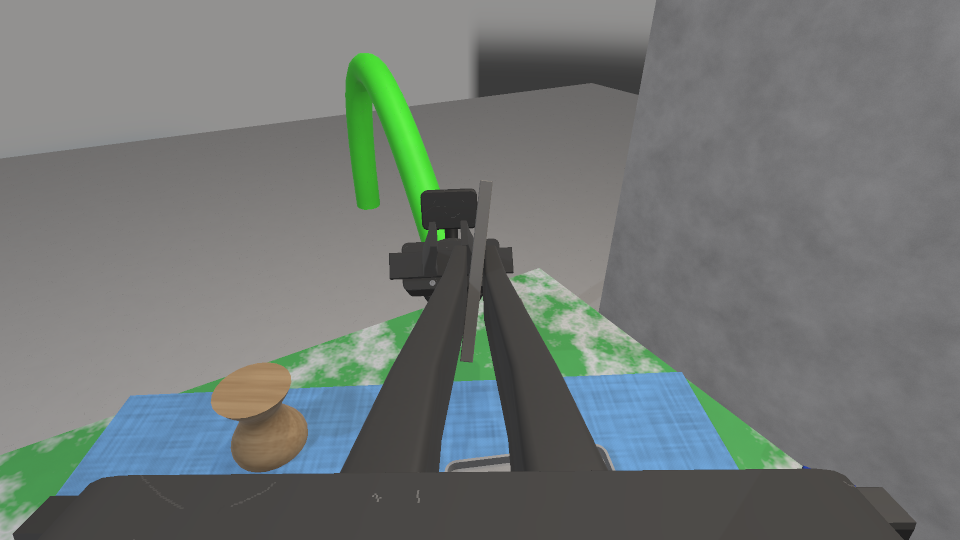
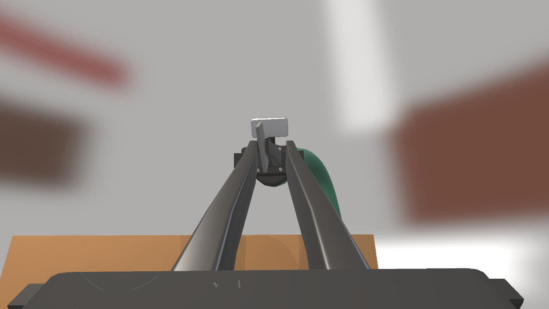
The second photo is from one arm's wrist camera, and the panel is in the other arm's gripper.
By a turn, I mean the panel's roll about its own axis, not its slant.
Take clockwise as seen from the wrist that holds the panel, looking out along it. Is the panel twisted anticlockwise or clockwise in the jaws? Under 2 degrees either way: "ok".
Clockwise

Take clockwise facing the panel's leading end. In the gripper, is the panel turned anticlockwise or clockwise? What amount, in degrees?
Anticlockwise, 6 degrees

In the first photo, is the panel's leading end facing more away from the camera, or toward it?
Away

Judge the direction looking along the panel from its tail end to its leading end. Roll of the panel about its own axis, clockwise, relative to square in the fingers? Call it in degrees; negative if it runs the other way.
6

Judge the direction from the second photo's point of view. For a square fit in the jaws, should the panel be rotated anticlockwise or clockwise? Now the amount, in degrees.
Clockwise, 6 degrees
